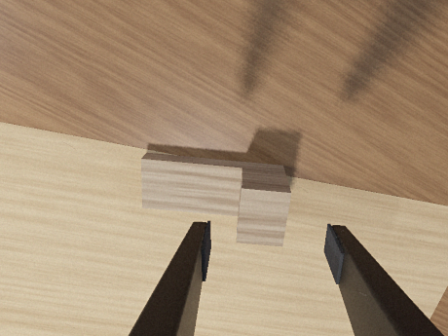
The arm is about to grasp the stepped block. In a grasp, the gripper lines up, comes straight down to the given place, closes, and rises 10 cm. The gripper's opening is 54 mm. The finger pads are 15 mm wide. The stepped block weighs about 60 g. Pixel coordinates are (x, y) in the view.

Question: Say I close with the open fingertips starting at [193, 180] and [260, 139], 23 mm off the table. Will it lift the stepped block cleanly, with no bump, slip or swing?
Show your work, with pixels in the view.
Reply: Way in: clear.
Between the pads: nothing. They close 5 mm to the side of it.
Answer: No.
